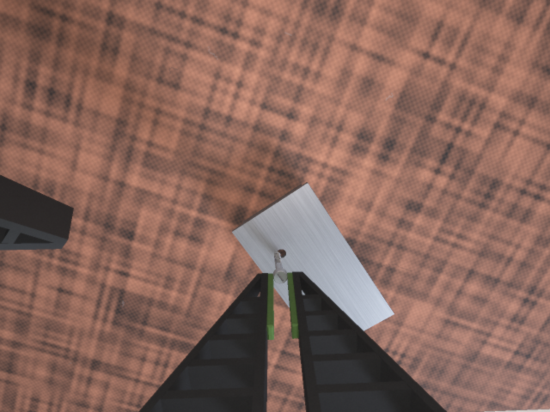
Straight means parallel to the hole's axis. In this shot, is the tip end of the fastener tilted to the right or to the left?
It's tilted to the left.
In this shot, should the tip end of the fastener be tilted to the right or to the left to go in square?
It should be tilted to the right.
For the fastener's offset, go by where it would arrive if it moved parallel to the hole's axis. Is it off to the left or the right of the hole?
left
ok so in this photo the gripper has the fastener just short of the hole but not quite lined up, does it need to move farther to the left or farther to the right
farther to the right
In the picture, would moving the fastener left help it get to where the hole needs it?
No
